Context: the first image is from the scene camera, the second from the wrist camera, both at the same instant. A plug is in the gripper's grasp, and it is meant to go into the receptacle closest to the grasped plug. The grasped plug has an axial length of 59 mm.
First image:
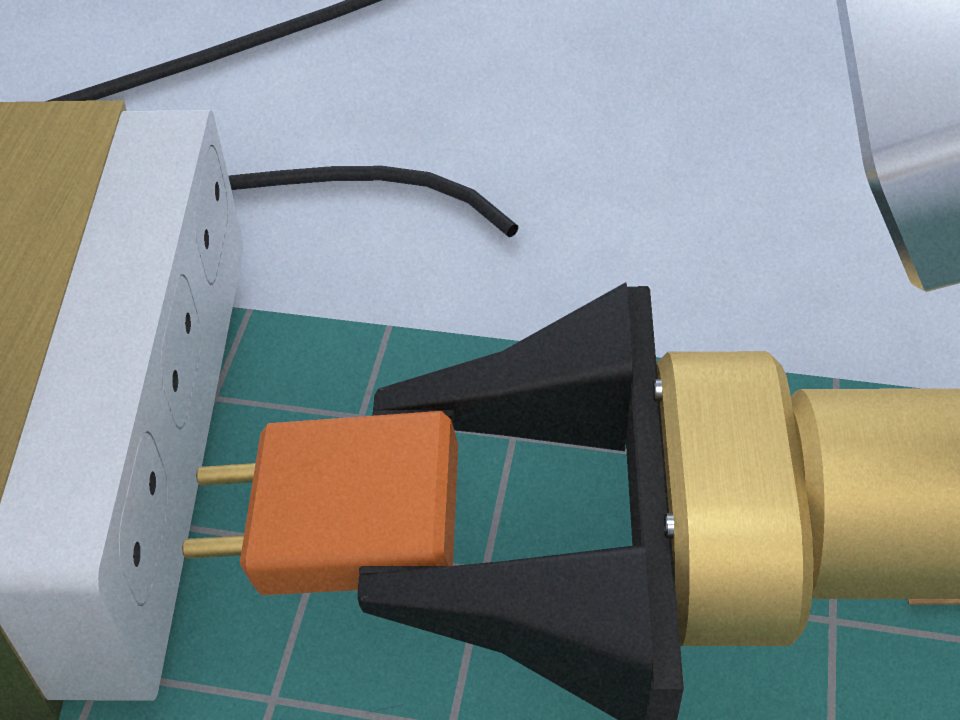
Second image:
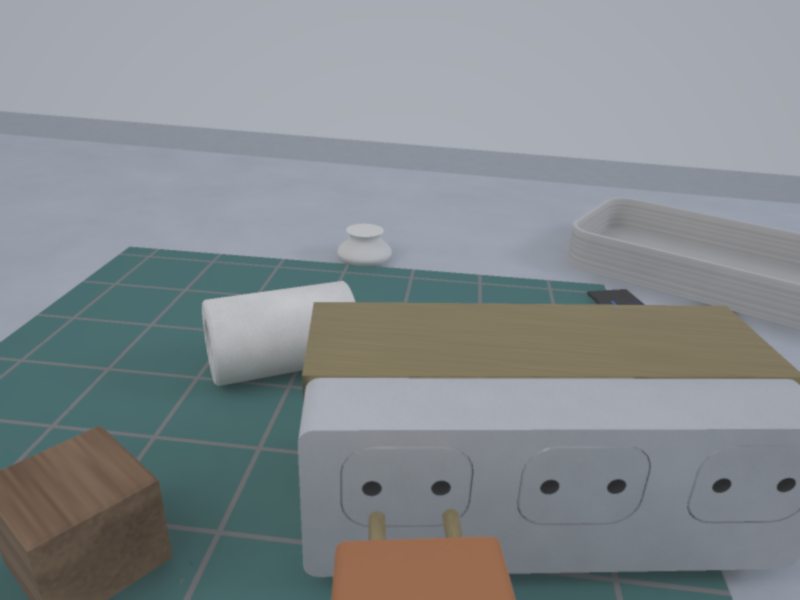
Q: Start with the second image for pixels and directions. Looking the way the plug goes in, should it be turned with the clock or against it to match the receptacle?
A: With it

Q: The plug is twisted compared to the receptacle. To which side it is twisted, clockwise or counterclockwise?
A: Counterclockwise

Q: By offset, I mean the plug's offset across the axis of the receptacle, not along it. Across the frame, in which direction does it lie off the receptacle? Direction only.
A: right

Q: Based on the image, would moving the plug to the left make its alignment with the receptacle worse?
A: No

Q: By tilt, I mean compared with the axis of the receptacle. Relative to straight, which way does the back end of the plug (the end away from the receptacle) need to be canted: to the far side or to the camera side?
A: Far side

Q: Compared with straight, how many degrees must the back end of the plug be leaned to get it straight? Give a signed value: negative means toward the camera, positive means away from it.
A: +7°

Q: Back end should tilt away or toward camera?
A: away
